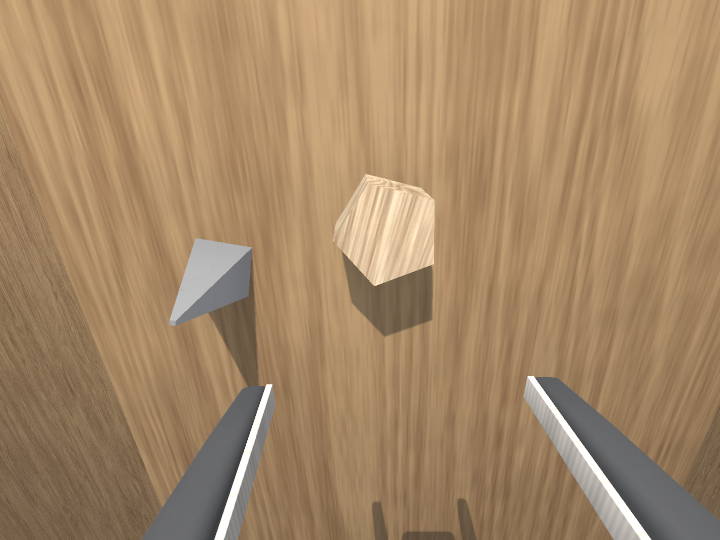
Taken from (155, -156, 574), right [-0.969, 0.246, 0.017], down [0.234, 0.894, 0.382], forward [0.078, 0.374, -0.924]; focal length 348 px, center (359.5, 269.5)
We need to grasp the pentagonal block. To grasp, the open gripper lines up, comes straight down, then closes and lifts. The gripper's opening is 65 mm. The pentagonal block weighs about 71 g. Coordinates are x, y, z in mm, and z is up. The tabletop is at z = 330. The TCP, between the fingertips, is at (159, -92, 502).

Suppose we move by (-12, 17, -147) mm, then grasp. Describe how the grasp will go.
It's held firmly, and lifts cleanly.
